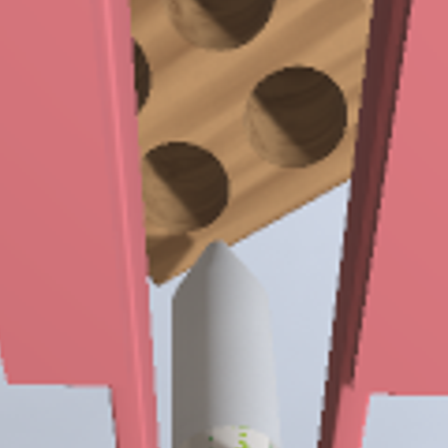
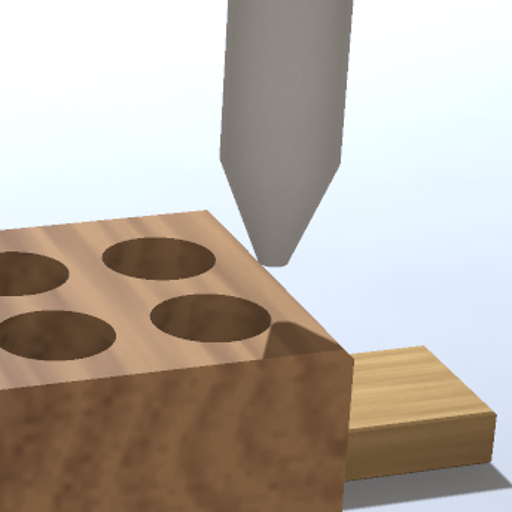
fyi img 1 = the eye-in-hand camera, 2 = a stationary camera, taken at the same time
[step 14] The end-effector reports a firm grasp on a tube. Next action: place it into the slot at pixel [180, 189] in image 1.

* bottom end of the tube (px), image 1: (217, 250)
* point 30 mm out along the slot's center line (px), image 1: (176, 282)
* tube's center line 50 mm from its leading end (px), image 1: (225, 419)
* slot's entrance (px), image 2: (210, 317)
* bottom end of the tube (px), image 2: (273, 262)
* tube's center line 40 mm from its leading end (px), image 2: (288, 33)
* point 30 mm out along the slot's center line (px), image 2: (218, 152)
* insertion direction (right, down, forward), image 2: [0.00, 0.89, 0.46]
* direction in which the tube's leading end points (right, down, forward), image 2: [-0.02, 0.90, 0.43]
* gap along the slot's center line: 8.4 mm
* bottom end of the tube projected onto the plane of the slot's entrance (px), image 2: (270, 306)
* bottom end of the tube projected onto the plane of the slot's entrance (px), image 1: (217, 226)
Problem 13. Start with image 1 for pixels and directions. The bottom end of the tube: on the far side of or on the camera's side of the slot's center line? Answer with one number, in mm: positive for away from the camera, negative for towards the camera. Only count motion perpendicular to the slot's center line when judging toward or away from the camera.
8.5
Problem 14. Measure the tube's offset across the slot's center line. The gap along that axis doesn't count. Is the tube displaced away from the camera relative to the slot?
Yes
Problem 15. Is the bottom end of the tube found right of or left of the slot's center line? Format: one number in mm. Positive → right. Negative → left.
8.2
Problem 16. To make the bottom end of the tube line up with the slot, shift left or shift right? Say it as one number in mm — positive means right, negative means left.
-8.2
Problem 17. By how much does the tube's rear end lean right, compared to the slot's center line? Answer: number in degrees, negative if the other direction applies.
2
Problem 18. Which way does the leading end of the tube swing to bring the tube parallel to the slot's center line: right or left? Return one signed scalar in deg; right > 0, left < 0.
2
